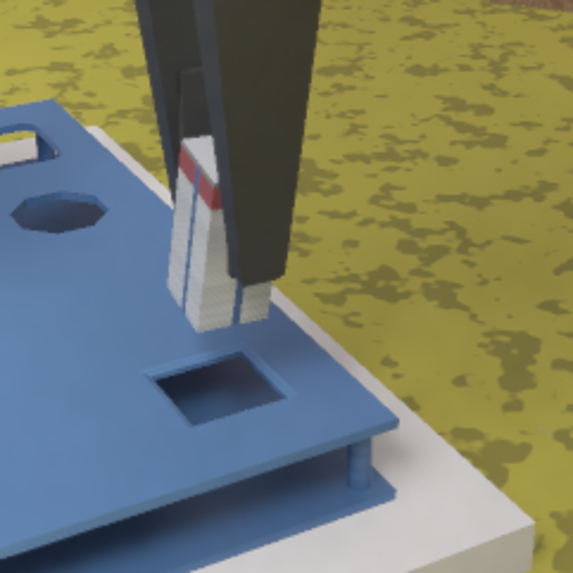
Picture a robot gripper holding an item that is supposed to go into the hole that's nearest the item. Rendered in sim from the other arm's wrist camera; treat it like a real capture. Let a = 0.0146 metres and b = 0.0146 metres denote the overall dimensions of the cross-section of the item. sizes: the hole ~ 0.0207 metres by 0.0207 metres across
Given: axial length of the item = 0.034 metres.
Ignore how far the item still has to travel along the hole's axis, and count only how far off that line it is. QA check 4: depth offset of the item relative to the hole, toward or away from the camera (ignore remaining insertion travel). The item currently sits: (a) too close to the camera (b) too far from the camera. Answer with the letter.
a
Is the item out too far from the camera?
No
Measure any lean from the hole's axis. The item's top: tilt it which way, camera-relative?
Away from the camera.
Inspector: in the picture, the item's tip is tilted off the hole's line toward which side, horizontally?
Left
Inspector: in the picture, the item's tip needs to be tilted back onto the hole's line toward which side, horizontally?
Right
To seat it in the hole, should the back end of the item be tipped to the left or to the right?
left
